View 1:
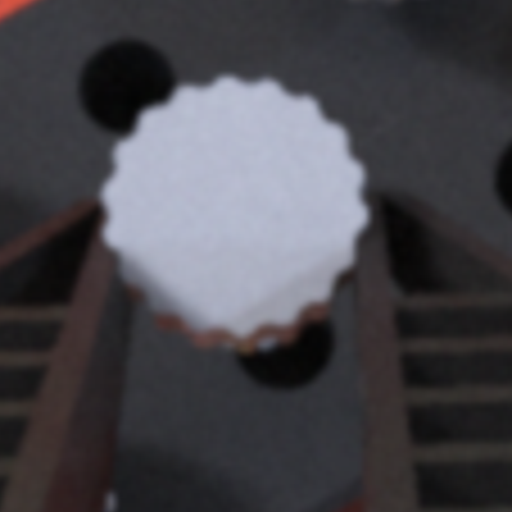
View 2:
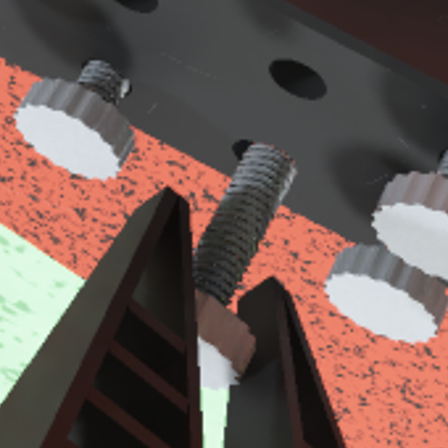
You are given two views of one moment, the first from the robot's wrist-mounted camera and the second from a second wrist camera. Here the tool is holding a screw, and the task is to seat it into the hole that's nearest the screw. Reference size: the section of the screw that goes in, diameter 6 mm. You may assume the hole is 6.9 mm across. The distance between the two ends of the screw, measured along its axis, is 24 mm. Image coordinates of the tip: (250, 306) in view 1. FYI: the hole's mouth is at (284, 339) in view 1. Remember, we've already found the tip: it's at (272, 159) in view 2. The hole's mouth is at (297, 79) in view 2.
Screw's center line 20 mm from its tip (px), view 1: (237, 223)
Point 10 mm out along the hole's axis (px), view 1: (280, 305)
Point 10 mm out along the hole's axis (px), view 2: (260, 150)
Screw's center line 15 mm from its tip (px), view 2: (212, 275)
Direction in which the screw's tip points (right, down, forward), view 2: [0.43, -0.75, 0.50]
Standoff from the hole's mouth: 9.7 mm
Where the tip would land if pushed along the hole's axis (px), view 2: (308, 90)
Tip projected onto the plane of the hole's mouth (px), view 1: (255, 339)
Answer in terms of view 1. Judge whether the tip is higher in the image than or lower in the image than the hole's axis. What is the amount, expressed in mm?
0.0 mm
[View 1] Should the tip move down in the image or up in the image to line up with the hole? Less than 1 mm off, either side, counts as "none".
none
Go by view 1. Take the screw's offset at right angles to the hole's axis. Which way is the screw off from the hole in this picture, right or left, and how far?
Left, 1.9 mm
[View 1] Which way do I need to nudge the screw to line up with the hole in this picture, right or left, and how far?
Right, 1.9 mm
